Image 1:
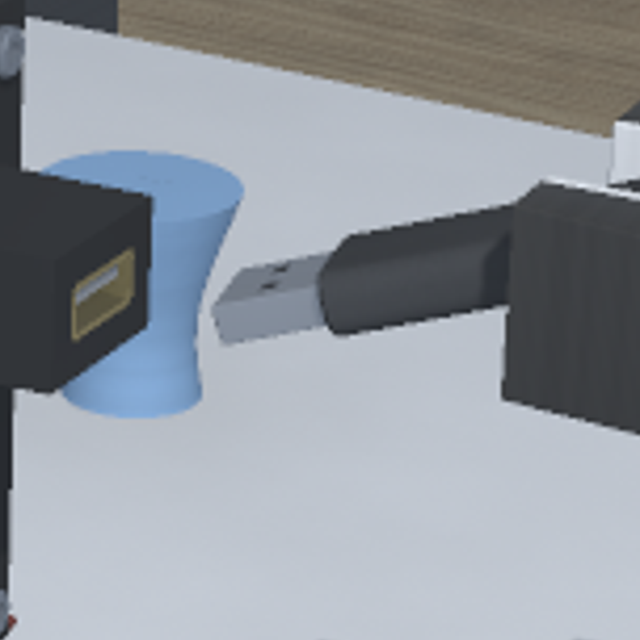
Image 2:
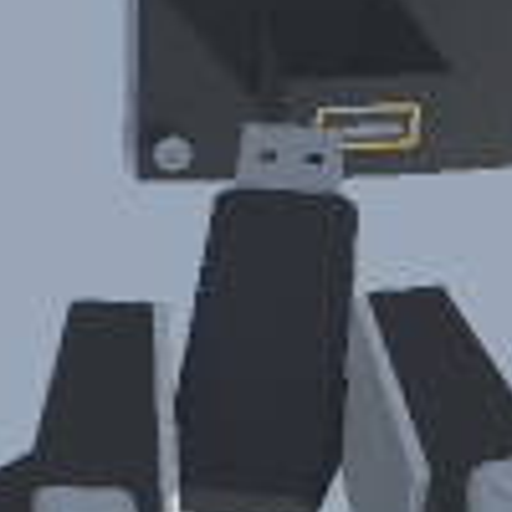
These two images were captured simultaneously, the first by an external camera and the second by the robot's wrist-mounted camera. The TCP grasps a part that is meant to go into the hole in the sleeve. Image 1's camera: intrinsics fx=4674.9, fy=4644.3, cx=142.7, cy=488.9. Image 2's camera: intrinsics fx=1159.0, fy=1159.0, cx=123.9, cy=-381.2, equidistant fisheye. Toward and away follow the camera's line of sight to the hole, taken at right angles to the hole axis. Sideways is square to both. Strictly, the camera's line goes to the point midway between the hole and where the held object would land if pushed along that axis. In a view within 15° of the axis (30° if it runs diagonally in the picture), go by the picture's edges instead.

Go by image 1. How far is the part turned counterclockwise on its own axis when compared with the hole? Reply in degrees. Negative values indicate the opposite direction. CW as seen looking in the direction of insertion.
1

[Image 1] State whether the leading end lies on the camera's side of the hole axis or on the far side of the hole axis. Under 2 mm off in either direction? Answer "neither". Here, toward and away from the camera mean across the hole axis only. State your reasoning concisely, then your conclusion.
Image 1: leading end at (230, 307), hole at (102, 294)
Image 2: leading end at (293, 138), hole at (367, 127)
Let g be the gap along the axis, d the offset away from image 1's camera, and s the offset downward in image 1
s ≈ -1.4 mm
In image 1 it looks 13.2 mm out along the axis: 0.91 g + 0.41 d = 13.2
In image 2 it looks -2.6 mm out along the axis: 0.47 g - 0.68 d - 0.57 s = -2.6
Solving: g = 9.3 mm, d = 11.5 mm
Answer: Far side

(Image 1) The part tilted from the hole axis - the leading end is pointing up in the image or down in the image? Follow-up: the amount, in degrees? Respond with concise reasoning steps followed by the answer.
Leading end at (230, 307)
20 mm back along its center line: (412, 272)
If it were straight, that would be at (407, 345)
The difference has a component of 72.1 px up in the image
At about 9.78 px/mm, that's 72.1 / 9.78 = 7.4 mm
Its rear end leans asin(7.4 / 20) = 22° that way, so its leading end points down in the image
Answer: 22° down

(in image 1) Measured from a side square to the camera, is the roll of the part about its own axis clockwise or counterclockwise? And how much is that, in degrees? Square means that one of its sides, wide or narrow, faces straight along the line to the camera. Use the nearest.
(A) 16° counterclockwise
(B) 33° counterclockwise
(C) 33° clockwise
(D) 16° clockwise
A
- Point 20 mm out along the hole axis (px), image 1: (280, 332)
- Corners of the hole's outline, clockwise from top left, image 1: (75, 291), (130, 254), (128, 297), (74, 334)
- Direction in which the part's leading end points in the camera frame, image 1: [-0.92, 0.16, 0.34]
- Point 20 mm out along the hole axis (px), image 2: (400, 198)
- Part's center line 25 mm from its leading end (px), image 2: (274, 297)
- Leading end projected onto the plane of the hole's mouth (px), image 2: (283, 107)
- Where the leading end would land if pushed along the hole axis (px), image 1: (149, 290)

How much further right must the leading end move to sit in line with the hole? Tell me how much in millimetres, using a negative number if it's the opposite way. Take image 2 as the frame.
8.9

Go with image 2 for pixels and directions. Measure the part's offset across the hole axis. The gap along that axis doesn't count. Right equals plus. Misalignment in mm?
-8.9 mm

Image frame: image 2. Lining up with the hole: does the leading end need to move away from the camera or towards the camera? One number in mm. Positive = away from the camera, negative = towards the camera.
7.3
